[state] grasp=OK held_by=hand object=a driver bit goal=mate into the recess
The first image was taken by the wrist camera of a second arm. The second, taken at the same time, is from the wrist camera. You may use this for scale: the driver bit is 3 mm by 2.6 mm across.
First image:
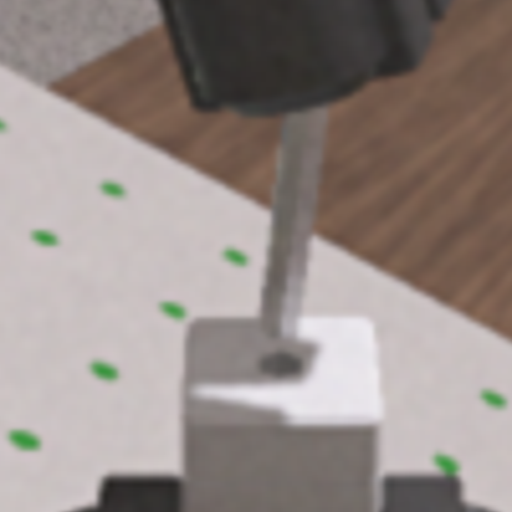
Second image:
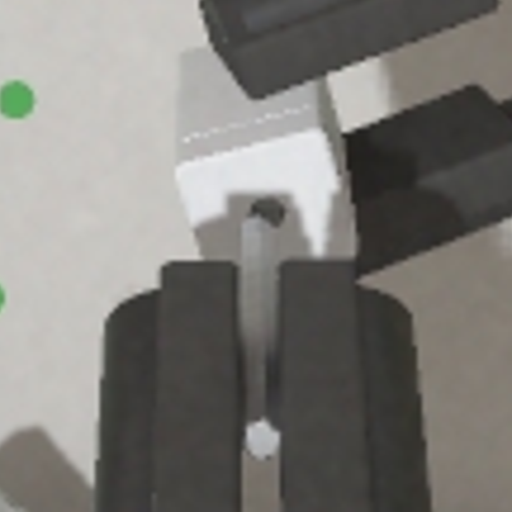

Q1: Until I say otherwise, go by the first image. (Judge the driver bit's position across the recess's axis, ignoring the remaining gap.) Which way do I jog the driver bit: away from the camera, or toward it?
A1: toward

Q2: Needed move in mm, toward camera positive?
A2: 1.2 mm

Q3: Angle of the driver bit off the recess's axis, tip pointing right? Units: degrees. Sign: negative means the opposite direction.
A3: -6

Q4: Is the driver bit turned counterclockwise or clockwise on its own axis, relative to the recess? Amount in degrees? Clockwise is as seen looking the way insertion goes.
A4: Unclear from this view: somewhere between 12 degrees clockwise and 20 degrees counterclockwise. A closer look or another angle would help.

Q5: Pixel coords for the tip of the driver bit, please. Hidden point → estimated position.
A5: (278, 328)

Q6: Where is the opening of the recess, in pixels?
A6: (280, 364)

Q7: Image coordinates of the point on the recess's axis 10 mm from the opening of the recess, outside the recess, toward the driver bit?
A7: (280, 231)

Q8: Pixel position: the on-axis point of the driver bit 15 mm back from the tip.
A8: (304, 127)

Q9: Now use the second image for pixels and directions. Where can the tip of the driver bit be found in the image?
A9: (255, 230)

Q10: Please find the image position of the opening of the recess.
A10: (267, 213)

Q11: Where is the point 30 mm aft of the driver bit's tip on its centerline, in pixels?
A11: (260, 396)

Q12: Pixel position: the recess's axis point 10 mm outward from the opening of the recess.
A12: (271, 273)

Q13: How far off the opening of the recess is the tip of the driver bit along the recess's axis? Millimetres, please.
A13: 2.1 mm

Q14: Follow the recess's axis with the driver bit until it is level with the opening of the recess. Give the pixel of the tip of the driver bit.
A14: (254, 218)

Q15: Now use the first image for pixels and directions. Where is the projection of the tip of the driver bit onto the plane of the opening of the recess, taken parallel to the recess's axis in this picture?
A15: (278, 355)
